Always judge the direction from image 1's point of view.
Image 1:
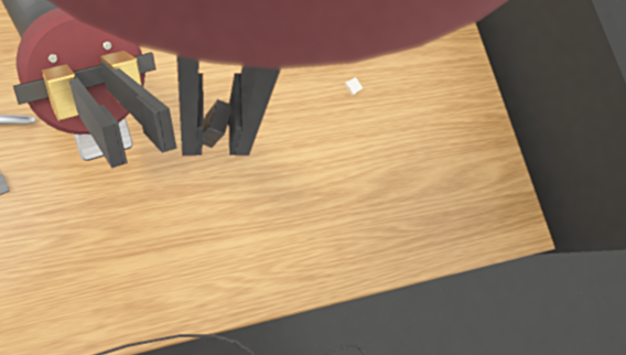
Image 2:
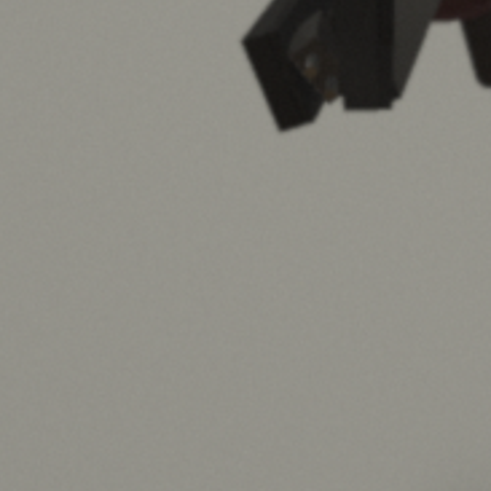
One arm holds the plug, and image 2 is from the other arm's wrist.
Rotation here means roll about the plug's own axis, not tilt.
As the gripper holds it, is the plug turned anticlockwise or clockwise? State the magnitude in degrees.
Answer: 18° clockwise
